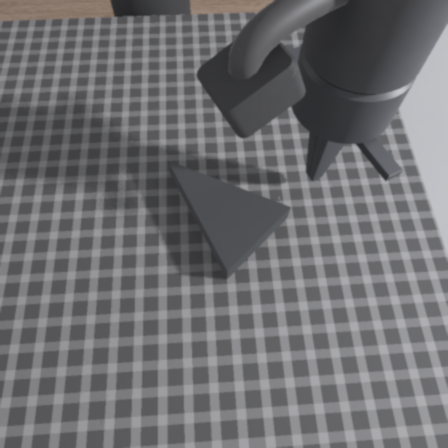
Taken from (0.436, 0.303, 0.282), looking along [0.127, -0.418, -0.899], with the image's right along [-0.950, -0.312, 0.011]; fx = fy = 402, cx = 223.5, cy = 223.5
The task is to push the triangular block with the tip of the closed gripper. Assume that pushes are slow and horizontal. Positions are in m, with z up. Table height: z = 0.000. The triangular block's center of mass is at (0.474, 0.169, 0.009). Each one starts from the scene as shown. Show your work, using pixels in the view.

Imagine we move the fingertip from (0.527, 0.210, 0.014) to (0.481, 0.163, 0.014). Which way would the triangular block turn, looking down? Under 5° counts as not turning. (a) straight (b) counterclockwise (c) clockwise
Center of mass: (227, 215)
Path: (140, 239) to (221, 203)
Looking along the push, its line passes 0.009 m left of the center of mass.
Pushing on the left turns it clockwise.
Answer: c

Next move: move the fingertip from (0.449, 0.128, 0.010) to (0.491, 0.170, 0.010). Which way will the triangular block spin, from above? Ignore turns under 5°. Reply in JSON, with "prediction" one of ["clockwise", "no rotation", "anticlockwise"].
Center of mass: (227, 215)
Path: (272, 181) to (205, 210)
Looking along the push, its line passes 0.011 m right of the center of mass.
Pushing on the right turns it counterclockwise.
Answer: {"prediction": "anticlockwise"}

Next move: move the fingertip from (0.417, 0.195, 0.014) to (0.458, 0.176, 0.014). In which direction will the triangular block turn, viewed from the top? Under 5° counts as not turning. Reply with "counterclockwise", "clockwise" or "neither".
Center of mass: (227, 215)
Path: (292, 266) to (244, 226)
Looking along the push, its line passes 0.001 m right of the center of mass.
That leaves almost no lever to turn it.
Answer: neither

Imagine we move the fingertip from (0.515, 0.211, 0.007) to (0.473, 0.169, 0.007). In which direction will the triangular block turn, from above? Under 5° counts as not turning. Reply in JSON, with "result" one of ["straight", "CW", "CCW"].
Center of mass: (227, 215)
Path: (155, 249) to (227, 217)
The line of the push goes through the center of mass.
That leaves almost no lever to turn it.
Answer: {"result": "straight"}
